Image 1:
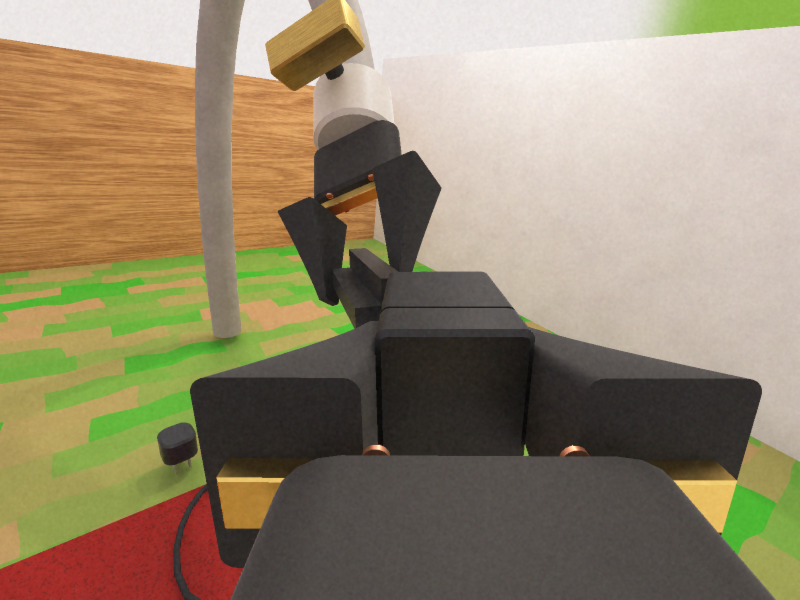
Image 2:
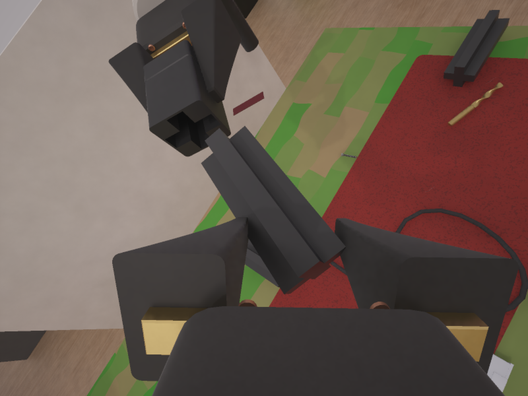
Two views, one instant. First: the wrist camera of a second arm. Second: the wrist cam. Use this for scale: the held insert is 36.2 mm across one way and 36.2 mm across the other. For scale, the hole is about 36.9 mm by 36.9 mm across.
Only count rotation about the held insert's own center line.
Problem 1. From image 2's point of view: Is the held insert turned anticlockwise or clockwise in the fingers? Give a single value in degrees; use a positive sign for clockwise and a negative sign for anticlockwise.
-24
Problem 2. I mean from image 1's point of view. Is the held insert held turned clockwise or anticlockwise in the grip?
Clockwise
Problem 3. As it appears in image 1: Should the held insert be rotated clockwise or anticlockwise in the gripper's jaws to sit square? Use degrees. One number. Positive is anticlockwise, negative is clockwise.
24
